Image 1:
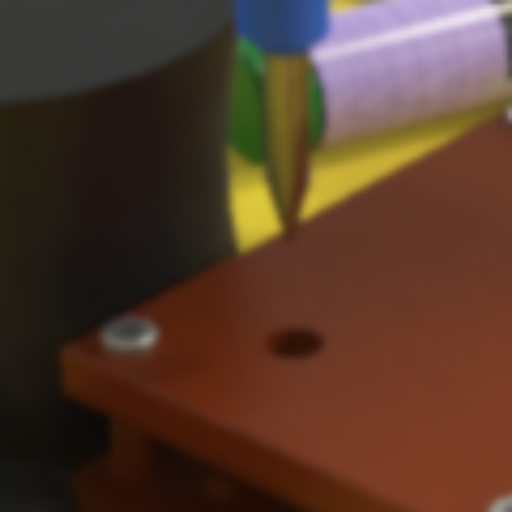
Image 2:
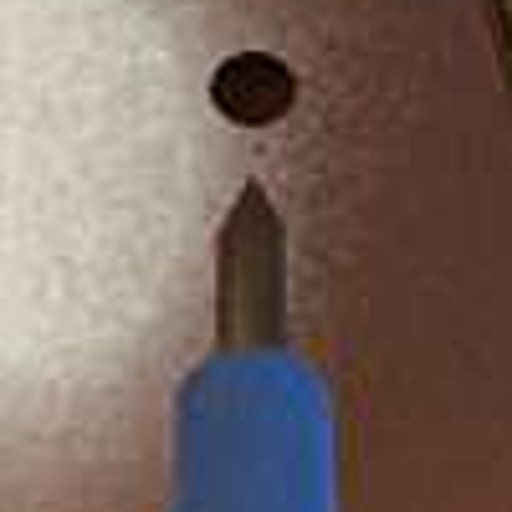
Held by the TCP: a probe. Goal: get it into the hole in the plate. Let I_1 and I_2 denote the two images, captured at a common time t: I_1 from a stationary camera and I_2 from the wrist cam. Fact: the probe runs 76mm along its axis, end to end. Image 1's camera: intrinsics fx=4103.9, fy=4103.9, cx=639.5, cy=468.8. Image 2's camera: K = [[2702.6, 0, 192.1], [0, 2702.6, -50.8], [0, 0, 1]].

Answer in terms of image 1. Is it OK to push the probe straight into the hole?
Yes. It's lined up and straight, so slide it straight in.
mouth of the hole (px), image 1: (294, 343)
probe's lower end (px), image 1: (289, 242)
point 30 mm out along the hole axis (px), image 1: (289, 113)
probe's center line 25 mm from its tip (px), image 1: (284, 46)
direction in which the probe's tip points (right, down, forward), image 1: [-0.03, 0.84, 0.53]
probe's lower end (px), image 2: (252, 181)
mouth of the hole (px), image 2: (253, 89)
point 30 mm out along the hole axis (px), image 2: (251, 317)
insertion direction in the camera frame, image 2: [0.02, -0.48, 0.88]
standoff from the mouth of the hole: 13.5 mm
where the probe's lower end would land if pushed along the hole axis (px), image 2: (253, 86)
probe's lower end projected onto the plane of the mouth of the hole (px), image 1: (291, 344)
